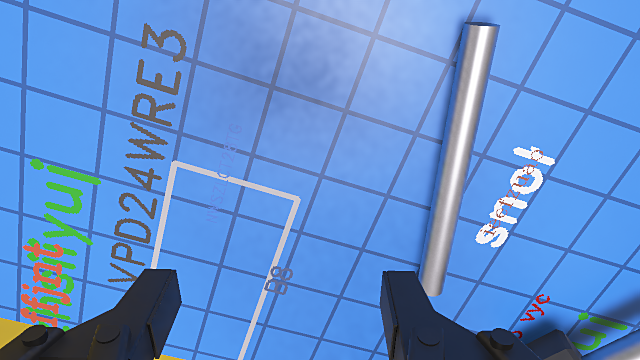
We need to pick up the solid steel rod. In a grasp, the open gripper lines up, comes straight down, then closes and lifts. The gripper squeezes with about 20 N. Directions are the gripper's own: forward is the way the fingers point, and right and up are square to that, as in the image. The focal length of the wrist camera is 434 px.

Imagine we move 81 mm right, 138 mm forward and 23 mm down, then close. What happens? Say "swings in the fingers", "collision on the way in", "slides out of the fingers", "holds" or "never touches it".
holds

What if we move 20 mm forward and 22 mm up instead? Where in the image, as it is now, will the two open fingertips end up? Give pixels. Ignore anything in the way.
[189, 177] and [377, 179]

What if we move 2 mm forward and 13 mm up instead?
[174, 241] and [383, 243]
